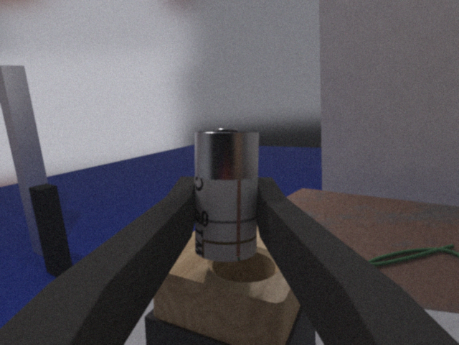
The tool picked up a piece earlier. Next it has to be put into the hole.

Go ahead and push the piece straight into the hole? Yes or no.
No. Tilt the piece's back end 8° nearer to the camera, pivoting on its tip. Shift the piece 8 mm to the right and 7 mm further from the camera. Then slide it straight in.
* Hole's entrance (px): x=243, y=261
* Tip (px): x=225, y=250
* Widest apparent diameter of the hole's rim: 64 px
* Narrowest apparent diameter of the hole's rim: 33 px
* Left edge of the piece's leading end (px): x=195, y=250
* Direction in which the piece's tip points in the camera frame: [-0.01, 0.99, 0.12]
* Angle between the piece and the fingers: 100°
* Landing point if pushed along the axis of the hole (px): x=225, y=269
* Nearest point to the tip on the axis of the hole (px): x=244, y=243
